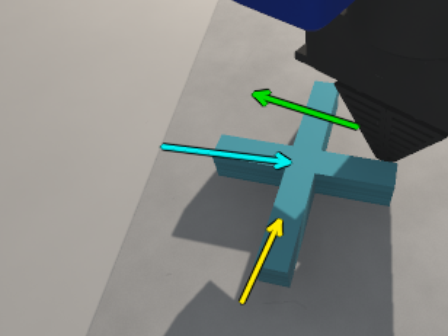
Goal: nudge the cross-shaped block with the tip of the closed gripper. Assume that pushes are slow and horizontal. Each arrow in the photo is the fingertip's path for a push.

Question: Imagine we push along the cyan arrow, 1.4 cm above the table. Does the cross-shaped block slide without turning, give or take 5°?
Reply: Yes.
